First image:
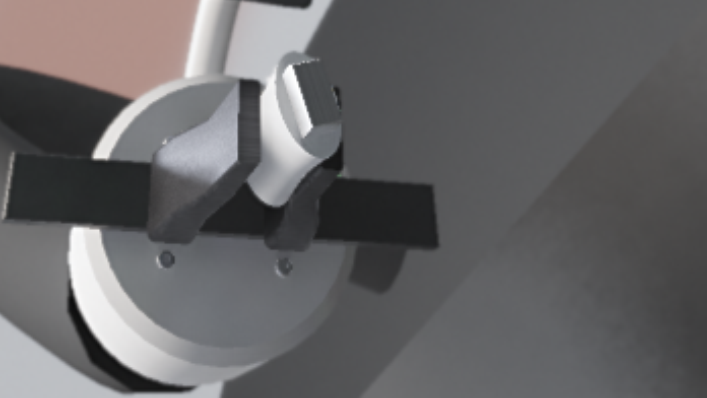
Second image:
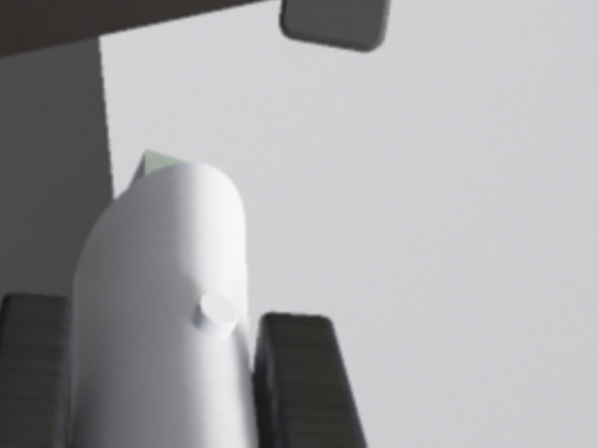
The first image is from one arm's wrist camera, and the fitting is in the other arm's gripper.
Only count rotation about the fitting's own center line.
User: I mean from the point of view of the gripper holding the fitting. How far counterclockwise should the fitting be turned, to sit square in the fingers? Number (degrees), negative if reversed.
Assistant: 17

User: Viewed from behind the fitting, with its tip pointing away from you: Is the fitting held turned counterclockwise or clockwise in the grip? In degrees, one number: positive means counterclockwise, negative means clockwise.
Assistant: -17

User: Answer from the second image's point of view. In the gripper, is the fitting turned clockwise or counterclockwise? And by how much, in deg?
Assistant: Clockwise, 17 degrees

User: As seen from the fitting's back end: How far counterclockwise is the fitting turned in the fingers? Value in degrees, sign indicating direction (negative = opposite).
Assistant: -17
